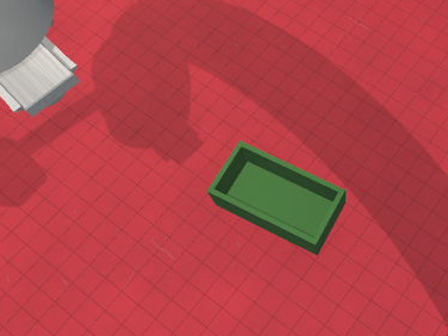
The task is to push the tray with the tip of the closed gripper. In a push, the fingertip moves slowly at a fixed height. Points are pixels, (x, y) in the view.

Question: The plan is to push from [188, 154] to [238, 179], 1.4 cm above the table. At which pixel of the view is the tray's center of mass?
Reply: [279, 199]

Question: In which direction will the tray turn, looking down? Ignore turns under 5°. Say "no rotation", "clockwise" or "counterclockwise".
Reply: no rotation
